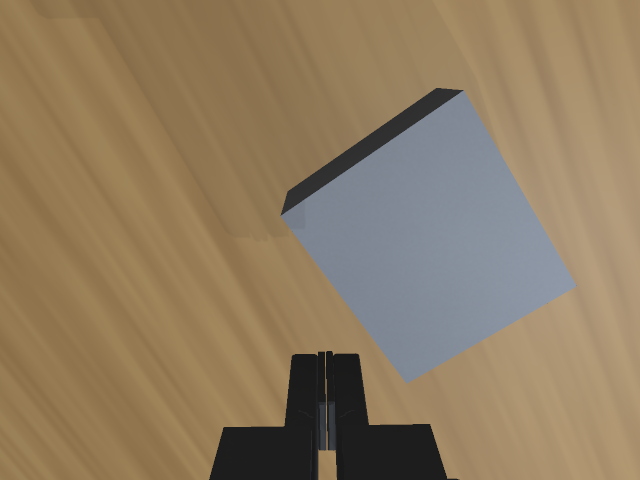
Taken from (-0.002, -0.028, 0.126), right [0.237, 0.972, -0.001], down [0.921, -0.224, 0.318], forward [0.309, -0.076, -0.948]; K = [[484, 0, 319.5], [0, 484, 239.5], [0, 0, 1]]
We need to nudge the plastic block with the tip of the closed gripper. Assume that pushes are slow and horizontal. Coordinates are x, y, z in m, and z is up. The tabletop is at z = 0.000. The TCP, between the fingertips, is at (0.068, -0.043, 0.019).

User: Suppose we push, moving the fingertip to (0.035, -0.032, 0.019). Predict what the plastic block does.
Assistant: It slides, and turns clockwise by about 25° (seen from above).

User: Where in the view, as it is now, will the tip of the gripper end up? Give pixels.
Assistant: (338, 242)

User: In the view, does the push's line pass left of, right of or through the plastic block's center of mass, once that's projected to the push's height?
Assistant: Left of it
